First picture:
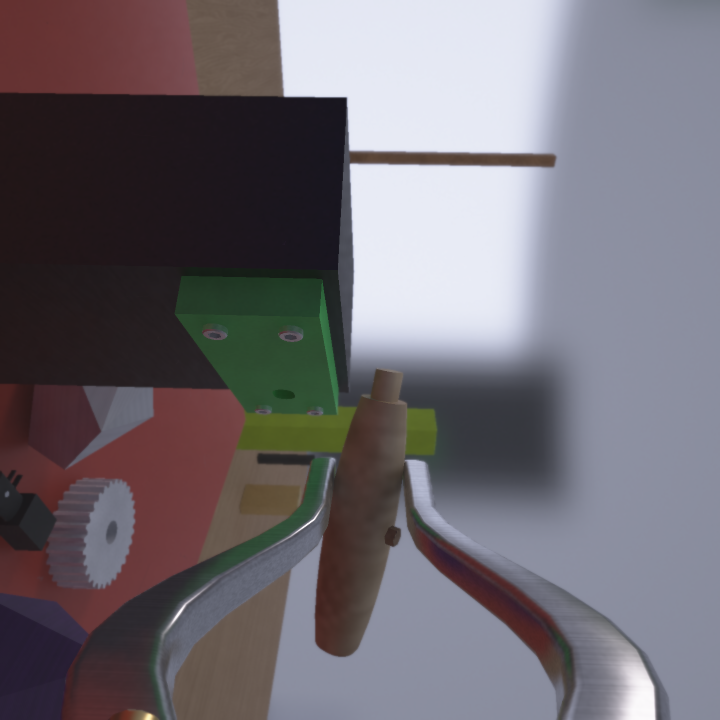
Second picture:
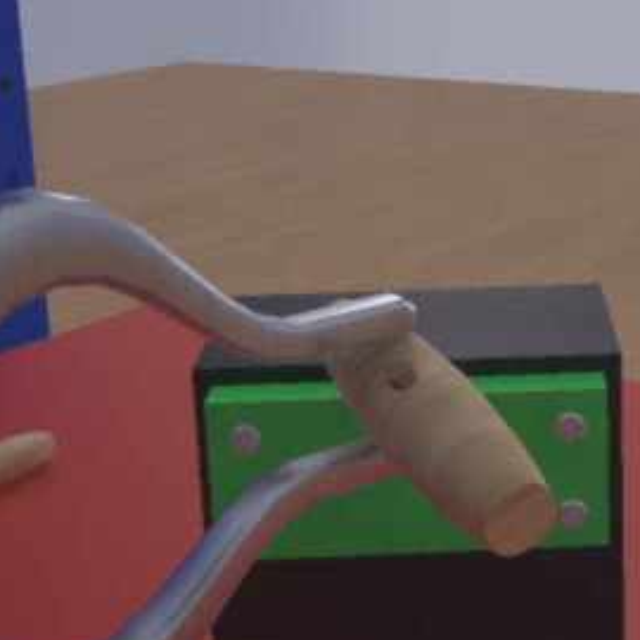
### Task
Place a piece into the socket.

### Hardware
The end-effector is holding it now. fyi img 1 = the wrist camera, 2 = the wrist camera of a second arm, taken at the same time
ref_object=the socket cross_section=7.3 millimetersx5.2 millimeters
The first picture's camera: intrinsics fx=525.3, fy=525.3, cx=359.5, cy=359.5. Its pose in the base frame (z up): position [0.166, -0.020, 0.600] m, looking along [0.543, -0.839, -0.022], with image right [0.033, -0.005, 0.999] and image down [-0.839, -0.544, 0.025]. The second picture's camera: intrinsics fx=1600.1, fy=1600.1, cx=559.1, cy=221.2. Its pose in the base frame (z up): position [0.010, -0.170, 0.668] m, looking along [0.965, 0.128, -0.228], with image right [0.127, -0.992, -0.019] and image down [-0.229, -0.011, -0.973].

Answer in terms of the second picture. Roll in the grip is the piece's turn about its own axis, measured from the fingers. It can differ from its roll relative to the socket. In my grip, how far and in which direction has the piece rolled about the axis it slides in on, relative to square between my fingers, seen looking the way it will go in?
27° counterclockwise
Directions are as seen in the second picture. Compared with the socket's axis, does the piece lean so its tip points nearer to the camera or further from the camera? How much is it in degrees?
Nearer, 7 degrees
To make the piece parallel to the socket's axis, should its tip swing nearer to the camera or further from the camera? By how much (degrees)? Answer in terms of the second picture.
Further, 7 degrees
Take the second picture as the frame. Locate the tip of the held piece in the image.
(333, 318)
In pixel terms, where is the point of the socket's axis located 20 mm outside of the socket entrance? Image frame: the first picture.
(276, 478)
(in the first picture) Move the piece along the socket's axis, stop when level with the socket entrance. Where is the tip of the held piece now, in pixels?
(389, 362)
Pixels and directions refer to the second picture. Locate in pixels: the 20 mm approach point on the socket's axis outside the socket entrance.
(498, 526)
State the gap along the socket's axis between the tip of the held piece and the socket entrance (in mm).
1.8 mm
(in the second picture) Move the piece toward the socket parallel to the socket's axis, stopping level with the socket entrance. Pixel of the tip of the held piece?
(334, 314)
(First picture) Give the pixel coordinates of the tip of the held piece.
(389, 370)
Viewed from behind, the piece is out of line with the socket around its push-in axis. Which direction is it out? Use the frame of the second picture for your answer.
Counterclockwise
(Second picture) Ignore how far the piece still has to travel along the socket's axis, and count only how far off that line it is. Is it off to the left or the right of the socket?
left
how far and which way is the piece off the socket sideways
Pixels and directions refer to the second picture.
25.3 mm left
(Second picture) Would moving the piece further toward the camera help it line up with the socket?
No
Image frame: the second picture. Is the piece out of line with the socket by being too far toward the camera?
Yes
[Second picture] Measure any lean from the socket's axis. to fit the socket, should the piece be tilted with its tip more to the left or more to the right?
right
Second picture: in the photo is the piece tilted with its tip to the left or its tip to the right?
left
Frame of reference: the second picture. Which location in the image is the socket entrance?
(496, 470)
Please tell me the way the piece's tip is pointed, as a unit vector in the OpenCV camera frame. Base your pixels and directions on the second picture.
[-0.48, -0.35, 0.80]
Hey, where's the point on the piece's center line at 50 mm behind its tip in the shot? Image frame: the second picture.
(491, 488)
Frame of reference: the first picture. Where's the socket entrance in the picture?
(283, 394)
